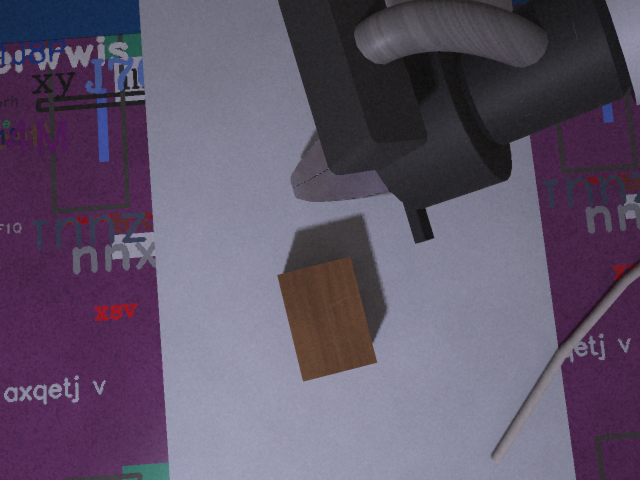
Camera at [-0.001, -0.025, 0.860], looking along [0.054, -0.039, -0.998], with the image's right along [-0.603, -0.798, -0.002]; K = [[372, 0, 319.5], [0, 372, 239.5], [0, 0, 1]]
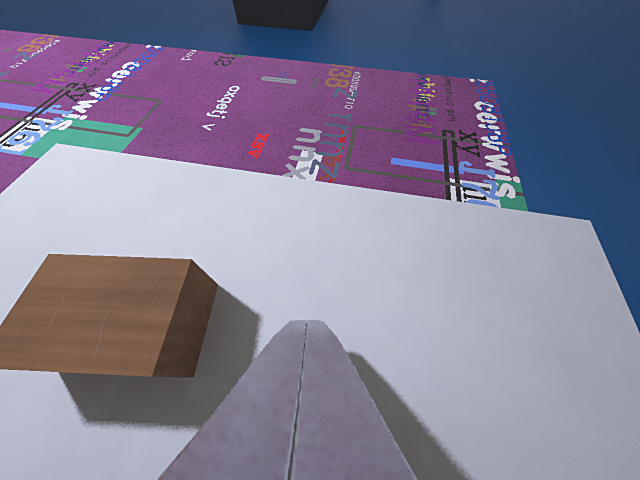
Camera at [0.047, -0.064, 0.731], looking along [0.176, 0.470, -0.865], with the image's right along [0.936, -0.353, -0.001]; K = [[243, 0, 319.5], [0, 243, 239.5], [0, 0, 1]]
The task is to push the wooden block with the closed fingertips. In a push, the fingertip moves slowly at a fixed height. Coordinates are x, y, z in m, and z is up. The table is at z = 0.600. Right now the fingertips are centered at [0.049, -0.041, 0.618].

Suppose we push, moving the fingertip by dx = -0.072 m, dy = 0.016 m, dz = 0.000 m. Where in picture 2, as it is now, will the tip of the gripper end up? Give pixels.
[134, 349]

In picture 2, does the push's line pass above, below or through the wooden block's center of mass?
Below it

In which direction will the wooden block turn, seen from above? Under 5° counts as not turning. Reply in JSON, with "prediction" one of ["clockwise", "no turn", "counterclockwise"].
{"prediction": "clockwise"}
